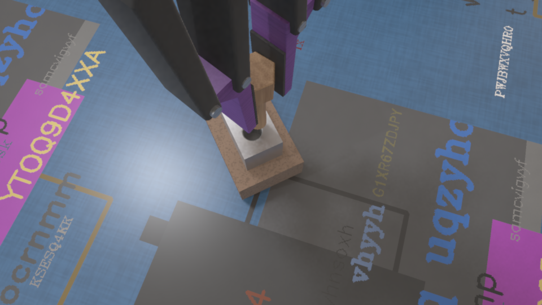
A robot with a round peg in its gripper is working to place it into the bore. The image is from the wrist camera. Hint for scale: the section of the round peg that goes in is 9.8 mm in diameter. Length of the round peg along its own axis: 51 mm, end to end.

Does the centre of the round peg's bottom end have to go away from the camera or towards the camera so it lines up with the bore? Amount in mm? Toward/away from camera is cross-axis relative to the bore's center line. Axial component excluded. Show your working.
Tip at (257, 121), bore at (252, 131)
Gap along the axis ≈ 8.0 mm
Pushed straight in, it lands at (258, 127)
Its miss has a component of 3.0 px away from the camera
Scale that way ≈ 1.59 px/mm
Offset = 3.0 / 1.59 = 1.9 mm
Answer: towards, 1.9 mm
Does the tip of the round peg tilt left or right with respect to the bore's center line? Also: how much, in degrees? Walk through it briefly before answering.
Tip at (257, 121)
50 mm back along its center line: (253, 72)
If it were straight, that would be at (252, 71)
The difference has a component of 1.2 px right
At about 2.33 px/mm, that's 1.2 / 2.33 = 0.5 mm
Its top leans asin(0.5 / 50) = 1° that way, so its tip points left
Answer: left, 1°
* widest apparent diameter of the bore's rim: 19 px
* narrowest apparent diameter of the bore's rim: 17 px
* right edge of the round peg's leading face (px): (266, 120)
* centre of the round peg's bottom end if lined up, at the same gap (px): (251, 125)
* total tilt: 1°
